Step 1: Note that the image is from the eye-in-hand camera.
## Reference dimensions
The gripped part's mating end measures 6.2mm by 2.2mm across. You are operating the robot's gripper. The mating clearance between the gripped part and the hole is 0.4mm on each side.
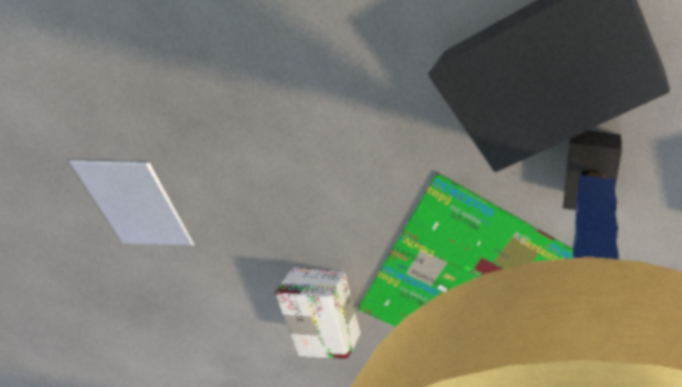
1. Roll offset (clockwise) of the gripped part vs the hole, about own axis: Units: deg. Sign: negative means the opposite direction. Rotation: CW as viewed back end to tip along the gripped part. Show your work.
Across its tip, its midline runs from (587, 174) to (605, 176)
Matched to the hole, that would run from (587, 174) to (604, 176)
So it's rolled about 0°
Final answer: 0
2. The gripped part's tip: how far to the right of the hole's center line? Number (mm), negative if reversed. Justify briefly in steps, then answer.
Tip at (596, 175), hole at (590, 175)
Gap along the axis ≈ 1.5 mm
Pushed straight in, it lands at (596, 173)
Its miss has a component of 5.9 px to the right
Scale that way ≈ 2.8 px/mm
Offset = 5.9 / 2.8 = 2.1 mm
Final answer: 2.1
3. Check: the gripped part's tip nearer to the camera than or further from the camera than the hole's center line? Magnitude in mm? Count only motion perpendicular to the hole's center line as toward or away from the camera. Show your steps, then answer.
Tip at (596, 175), hole at (590, 175)
Gap along the axis ≈ 1.5 mm
Pushed straight in, it lands at (596, 173)
Its miss has a component of 1.9 px nearer to the camera
Scale that way ≈ 2.5 px/mm
Offset = 1.9 / 2.5 = 0.8 mm
Final answer: 0.8 mm nearer
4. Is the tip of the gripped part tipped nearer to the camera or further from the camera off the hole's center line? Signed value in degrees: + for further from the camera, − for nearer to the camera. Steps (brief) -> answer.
If it were straight, the gripped part would be seen about 29° from end-on
It's seen about 29° from end-on
Its back end leans 29 - 29 = 0°
Final answer: 0
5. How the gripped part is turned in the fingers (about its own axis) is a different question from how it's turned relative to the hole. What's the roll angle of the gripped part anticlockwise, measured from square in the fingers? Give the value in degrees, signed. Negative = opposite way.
-7
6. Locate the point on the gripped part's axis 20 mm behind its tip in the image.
(595, 205)
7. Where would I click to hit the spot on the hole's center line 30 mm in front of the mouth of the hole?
(589, 221)
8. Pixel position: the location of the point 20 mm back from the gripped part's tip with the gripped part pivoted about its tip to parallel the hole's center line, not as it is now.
(596, 205)
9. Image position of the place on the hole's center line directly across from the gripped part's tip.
(590, 177)
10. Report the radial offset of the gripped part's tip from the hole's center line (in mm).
2.2
